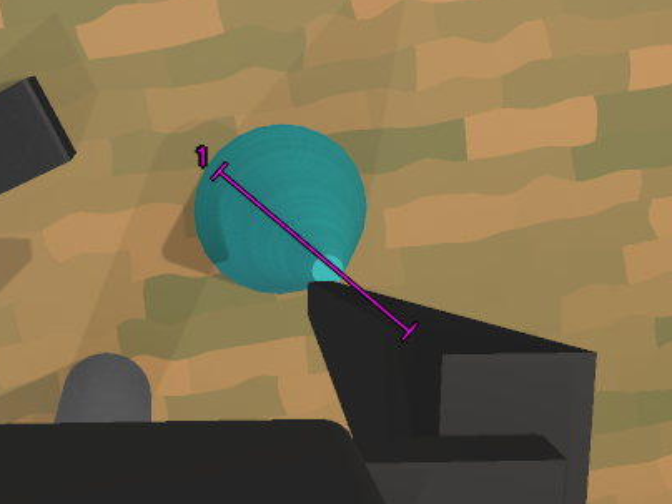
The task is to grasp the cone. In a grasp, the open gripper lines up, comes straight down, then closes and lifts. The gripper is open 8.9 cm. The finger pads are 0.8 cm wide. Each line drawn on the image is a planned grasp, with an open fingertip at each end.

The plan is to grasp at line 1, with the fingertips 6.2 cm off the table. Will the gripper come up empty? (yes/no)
no
